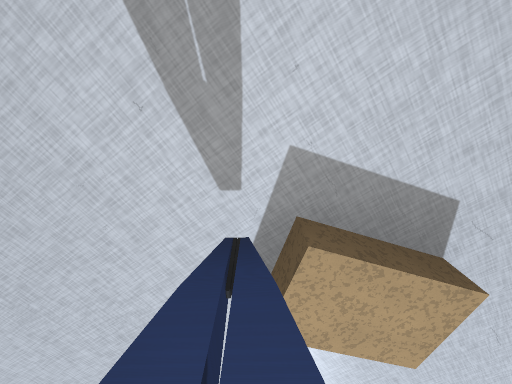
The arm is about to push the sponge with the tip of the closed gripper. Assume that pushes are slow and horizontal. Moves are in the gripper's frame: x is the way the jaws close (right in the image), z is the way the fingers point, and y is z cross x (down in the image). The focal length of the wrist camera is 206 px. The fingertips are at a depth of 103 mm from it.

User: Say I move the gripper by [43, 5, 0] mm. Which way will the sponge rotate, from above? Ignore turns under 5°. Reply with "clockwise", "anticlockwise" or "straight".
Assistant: clockwise

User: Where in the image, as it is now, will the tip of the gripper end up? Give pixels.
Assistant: [322, 247]

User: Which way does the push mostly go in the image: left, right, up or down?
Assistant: right
